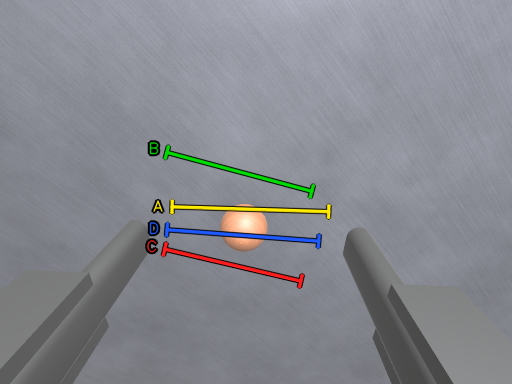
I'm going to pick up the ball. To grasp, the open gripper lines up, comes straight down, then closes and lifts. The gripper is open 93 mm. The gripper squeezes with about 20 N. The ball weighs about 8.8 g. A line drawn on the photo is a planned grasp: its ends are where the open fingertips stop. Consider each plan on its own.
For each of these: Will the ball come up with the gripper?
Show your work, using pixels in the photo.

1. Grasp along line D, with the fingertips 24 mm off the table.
Open fingertips: [167, 229] and [318, 241]
Way in: clear.
The fingers overlap it by 6 mm from their tips.
They meet a corner or a slope.
That's too steep for friction to hold.
Answer: No.

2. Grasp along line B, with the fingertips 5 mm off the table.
Open fingertips: [166, 152] and [311, 191]
Way in: clear.
Between the pads: nothing. They close 8 mm to the side of it.
Answer: No.
